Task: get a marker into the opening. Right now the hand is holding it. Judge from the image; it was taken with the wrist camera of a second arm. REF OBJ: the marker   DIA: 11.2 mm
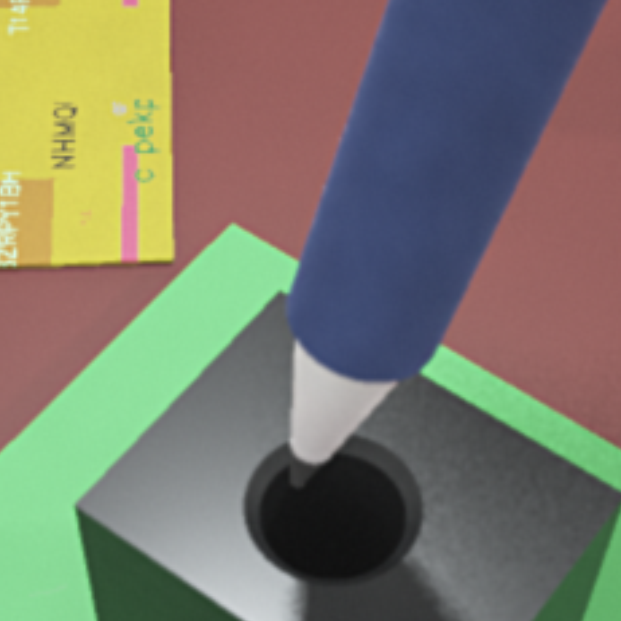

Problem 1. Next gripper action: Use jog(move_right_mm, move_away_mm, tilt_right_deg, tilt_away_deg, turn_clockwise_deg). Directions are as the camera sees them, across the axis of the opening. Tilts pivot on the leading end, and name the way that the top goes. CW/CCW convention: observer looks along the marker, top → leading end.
jog(3.1, -0.3, -12, -1, 0)
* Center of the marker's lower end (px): [296, 481]
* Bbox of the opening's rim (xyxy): [258, 444, 407, 572]
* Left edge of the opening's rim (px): [259, 503]
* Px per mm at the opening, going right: 12.1
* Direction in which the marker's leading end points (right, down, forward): [-0.20, 0.53, 0.82]
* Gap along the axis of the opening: 3.3 mm
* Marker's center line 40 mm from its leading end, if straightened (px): [305, 131]
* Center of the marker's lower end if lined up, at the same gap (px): [334, 485]
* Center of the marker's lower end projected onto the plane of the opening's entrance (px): [296, 502]
